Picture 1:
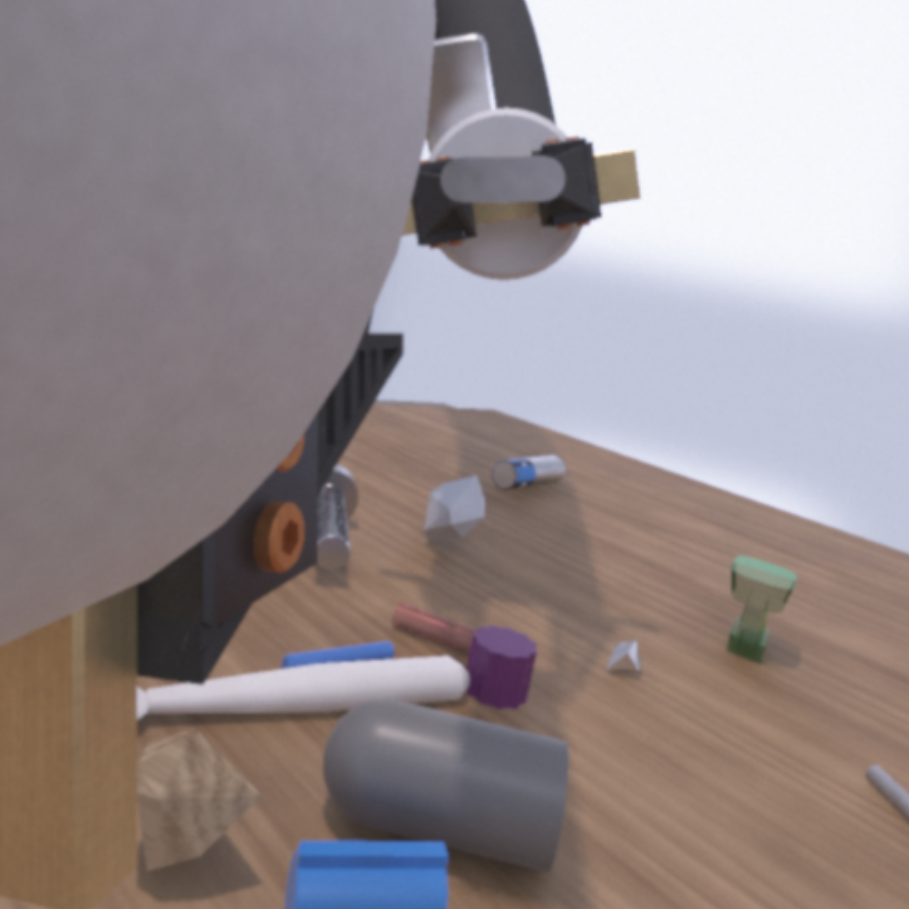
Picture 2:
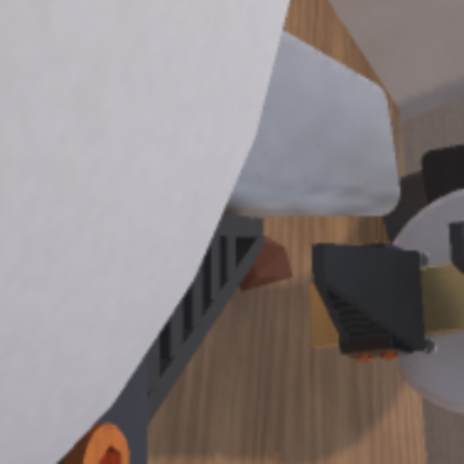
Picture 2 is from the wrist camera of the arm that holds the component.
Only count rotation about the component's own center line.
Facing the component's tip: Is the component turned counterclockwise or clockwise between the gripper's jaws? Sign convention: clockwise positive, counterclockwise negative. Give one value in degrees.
8.0

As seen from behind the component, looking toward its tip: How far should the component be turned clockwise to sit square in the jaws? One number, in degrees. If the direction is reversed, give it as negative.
8.0

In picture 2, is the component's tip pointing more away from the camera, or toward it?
away

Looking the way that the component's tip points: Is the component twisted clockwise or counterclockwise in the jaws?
counterclockwise

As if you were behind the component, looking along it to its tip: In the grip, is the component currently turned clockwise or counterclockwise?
counterclockwise

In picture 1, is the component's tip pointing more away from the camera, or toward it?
toward
